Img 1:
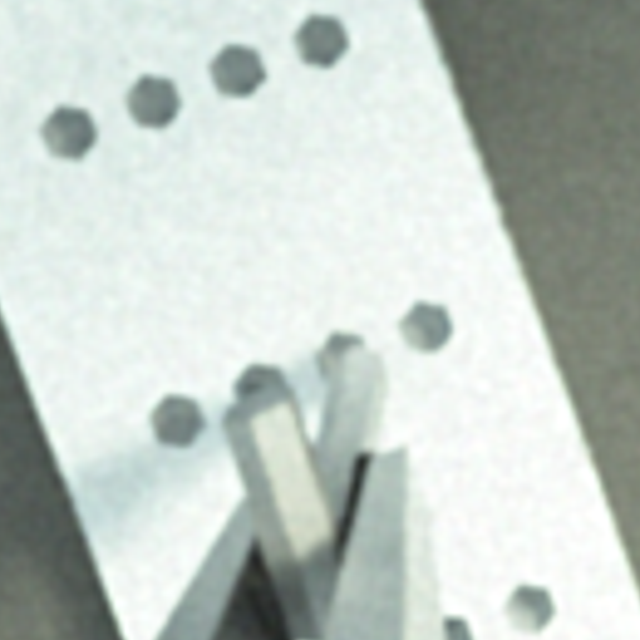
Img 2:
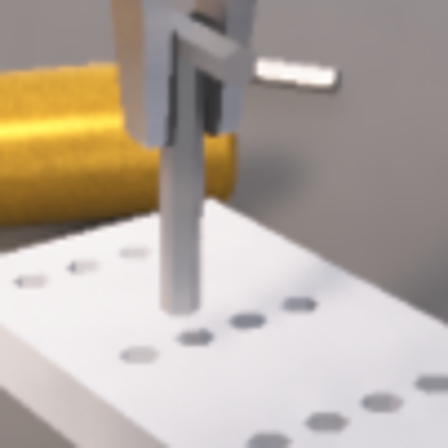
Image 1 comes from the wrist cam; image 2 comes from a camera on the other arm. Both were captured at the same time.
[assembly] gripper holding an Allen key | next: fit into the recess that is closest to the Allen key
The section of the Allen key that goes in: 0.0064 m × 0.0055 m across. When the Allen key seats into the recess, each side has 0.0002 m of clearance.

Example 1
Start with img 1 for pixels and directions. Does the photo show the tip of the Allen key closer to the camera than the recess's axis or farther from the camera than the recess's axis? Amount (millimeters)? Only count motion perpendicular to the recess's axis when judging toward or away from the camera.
1 mm closer

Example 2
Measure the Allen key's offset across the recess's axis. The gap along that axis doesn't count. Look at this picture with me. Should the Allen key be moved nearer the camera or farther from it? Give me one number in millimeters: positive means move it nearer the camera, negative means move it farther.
-1 mm

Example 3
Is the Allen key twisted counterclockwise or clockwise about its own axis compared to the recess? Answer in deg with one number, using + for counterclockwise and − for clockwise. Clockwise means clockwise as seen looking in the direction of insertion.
-2

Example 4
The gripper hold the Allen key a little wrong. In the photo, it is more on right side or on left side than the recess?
Right side

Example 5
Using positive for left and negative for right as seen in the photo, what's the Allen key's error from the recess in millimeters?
-2 mm

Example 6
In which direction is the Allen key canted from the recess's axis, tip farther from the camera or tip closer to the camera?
farther

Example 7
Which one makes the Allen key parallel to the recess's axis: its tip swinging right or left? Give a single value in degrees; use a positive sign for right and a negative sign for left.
-3
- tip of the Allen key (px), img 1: (362, 371)
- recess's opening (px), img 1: (343, 358)
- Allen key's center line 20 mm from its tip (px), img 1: (344, 453)
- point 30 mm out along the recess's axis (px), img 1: (326, 493)
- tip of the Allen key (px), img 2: (180, 310)
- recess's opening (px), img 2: (194, 337)
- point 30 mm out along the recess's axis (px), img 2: (188, 154)
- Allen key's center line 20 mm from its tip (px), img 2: (181, 188)
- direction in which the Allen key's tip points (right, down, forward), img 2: [-0.04, 0.93, 0.36]
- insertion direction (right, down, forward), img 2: [0.01, 0.94, 0.34]
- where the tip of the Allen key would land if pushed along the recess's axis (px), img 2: (181, 341)
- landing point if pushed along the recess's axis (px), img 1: (364, 351)
